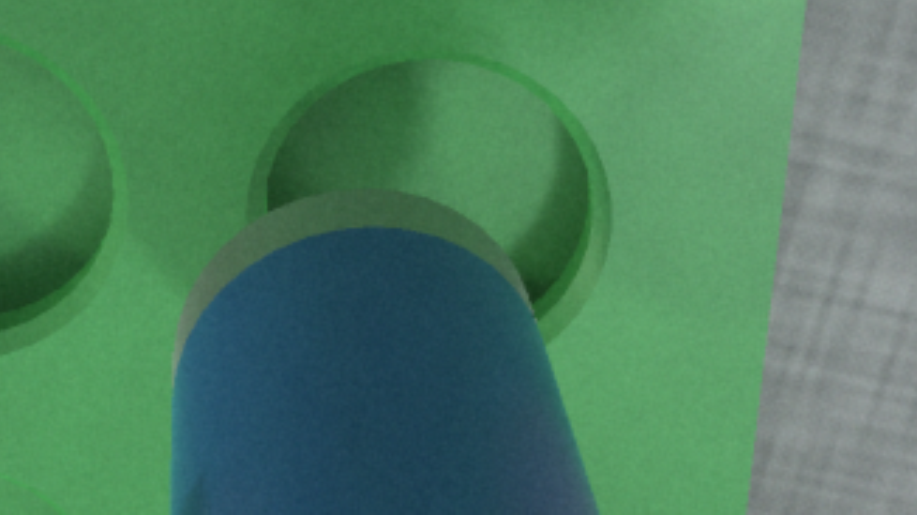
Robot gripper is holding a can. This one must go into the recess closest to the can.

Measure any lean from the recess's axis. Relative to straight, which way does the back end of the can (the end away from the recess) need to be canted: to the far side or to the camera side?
Camera side
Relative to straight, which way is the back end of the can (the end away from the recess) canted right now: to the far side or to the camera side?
Far side
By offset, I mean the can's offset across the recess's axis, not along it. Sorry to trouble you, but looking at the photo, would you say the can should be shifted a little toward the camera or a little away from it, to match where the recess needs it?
toward
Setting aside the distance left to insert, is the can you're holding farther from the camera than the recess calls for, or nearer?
Farther
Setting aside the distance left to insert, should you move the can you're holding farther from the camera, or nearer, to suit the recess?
Nearer
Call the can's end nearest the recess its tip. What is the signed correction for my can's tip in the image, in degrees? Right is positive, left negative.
6°
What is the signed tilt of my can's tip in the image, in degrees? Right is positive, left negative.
-6°
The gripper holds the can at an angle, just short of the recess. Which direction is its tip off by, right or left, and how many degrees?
Left, 6 degrees
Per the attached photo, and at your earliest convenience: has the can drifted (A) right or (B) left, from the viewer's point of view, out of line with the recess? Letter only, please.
B
